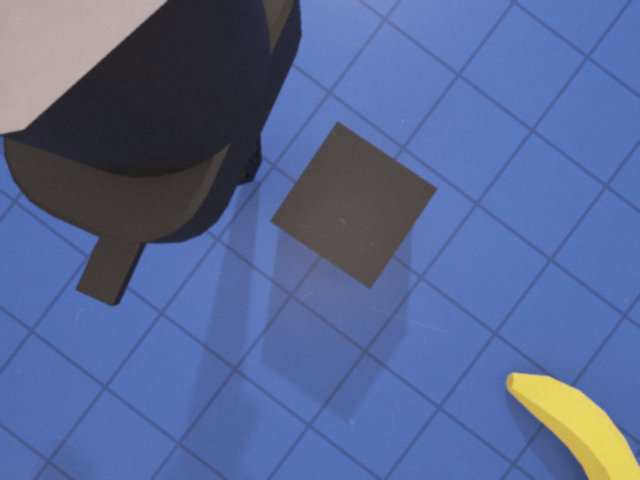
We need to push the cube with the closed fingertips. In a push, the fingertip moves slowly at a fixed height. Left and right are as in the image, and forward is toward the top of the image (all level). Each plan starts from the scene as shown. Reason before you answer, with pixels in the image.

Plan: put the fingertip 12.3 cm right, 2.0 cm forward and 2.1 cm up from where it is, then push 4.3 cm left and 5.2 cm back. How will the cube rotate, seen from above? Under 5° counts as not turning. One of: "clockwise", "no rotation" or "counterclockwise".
Center of mass: [350, 209]
Path: [485, 123] to [401, 225]
Looking along the push, its line passes 2.5 cm left of the center of mass.
Pushing on the left turns it clockwise.
Answer: clockwise

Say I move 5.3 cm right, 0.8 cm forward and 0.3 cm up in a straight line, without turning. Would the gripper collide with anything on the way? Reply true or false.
Path of the gripper's tip: [250, 168] to [346, 153]
Height above the table: 0.8 cm to 1.1 cm
After 3.1 cm, a finger hits the cube at [299, 177].
Answer: true
